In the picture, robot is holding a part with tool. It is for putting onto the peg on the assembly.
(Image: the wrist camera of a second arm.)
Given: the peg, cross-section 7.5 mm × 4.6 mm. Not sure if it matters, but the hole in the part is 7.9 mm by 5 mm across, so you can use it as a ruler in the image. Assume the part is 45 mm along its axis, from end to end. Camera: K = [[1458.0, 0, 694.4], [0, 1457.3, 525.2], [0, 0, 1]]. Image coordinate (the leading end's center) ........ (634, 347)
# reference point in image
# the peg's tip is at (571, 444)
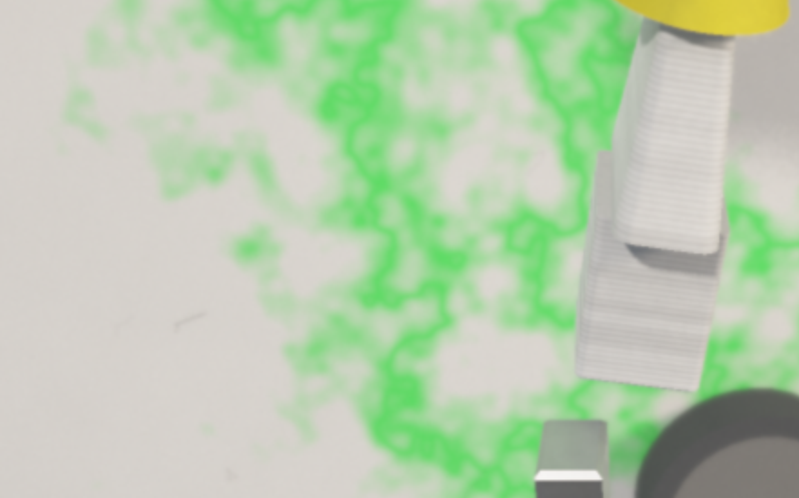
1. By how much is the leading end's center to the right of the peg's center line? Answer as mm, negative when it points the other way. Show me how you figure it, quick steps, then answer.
Leading end at (634, 347), peg at (571, 444)
Gap along the axis ≈ 1.3 mm
Pushed straight on, it lands at (635, 363)
Its miss has a component of 66.9 px to the right
Scale that way ≈ 13.77 px/mm
Offset = 66.9 / 13.77 = 4.9 mm
Final answer: 4.9
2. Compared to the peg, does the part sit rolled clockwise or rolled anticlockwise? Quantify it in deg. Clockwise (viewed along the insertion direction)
3 deg anticlockwise
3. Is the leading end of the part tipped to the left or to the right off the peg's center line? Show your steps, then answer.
Leading end at (634, 347)
20 mm back along its center line: (678, 88)
If it were straight, that would be at (627, 85)
The difference has a component of 50.8 px to the right
At about 14.8 px/mm, that's 50.8 / 14.8 = 3.4 mm
Its rear end leans asin(3.4 / 20) = 10° that way, so its leading end points to the left
Final answer: Left
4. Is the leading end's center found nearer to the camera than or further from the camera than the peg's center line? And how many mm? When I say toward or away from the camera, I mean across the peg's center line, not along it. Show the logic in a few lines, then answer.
Leading end at (634, 347), peg at (571, 444)
Gap along the axis ≈ 1.3 mm
Pushed straight on, it lands at (635, 363)
Its miss has a component of 78.7 px further from the camera
Scale that way ≈ 7.03 px/mm
Offset = 78.7 / 7.03 = 11.2 mm
Final answer: 11.2 mm further
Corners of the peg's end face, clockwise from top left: (548, 419), (600, 419), (595, 470), (540, 470)
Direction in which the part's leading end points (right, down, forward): [-0.17, 0.80, 0.57]
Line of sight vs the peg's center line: 58 deg
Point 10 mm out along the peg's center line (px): (564, 315)
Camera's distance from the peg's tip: 10.2 cm
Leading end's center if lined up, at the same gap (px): (570, 427)
